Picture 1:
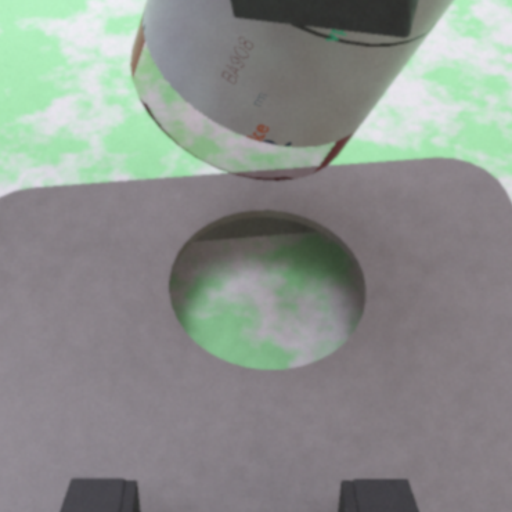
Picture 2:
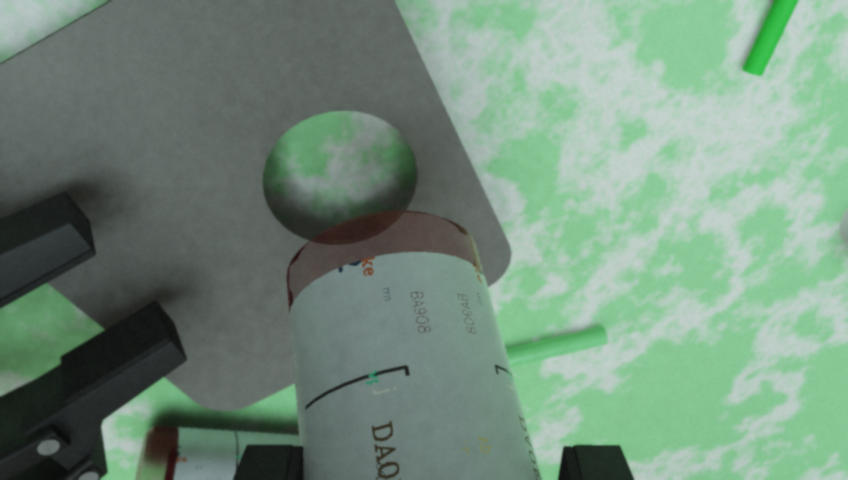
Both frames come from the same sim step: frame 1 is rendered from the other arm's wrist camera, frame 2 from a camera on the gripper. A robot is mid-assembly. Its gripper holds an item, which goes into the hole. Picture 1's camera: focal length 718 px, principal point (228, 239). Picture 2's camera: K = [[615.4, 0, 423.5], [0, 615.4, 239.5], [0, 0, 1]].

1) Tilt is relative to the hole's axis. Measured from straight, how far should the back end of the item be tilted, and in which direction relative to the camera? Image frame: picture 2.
19°, toward the camera
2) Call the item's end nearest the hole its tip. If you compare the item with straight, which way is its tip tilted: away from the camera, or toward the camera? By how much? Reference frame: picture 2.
Toward the camera, 19 degrees
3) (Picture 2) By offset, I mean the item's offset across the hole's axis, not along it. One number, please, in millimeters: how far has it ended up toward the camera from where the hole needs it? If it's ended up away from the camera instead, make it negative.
+7.5 mm
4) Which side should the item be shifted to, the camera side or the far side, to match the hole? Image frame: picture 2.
The far side, 7.5 mm.
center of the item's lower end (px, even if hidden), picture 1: (241, 93)
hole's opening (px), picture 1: (267, 282)
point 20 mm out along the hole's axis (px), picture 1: (272, 220)
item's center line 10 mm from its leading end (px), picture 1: (262, 50)
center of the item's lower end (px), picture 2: (381, 261)
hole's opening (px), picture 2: (342, 182)
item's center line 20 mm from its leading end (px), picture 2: (398, 350)
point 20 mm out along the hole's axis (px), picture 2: (351, 224)
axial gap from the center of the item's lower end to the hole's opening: 46.1 mm
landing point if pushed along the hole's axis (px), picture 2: (352, 155)
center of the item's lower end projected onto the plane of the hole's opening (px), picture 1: (235, 261)
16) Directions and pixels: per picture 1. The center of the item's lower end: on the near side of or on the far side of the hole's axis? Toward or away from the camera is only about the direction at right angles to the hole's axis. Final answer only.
far side
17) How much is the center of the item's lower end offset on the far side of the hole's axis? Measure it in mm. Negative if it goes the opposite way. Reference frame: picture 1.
5.2
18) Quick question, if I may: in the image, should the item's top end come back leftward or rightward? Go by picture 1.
It should come back 19° leftward.
